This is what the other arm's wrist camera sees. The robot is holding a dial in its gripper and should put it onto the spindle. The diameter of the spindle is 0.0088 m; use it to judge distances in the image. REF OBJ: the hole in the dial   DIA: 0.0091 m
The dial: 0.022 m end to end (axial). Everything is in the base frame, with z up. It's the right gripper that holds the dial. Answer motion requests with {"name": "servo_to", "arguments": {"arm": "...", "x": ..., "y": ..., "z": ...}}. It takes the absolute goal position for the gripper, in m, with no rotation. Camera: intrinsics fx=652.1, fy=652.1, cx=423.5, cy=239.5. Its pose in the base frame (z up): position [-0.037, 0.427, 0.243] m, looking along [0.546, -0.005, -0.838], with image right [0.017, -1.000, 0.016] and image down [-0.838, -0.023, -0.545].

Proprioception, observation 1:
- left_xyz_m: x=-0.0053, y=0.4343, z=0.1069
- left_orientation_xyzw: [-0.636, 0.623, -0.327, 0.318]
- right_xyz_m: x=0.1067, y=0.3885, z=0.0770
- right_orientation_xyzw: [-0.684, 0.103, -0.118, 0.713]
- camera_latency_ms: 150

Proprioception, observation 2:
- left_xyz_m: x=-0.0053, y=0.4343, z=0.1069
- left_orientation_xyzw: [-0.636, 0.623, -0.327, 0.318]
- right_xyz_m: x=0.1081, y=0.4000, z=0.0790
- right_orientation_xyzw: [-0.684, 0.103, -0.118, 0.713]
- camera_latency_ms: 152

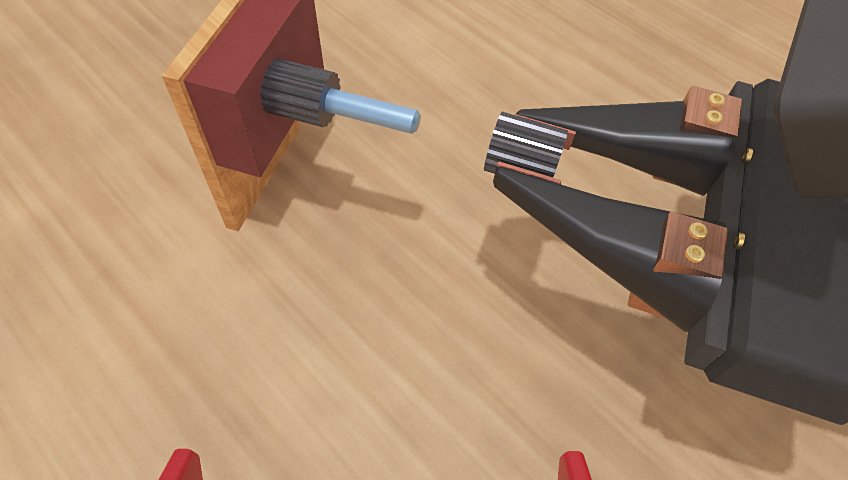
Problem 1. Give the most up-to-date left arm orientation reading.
[-0.636, 0.623, -0.327, 0.318]

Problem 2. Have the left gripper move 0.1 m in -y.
{"name": "servo_to", "arguments": {"arm": "left", "x": -0.0053, "y": 0.3343, "z": 0.1069}}
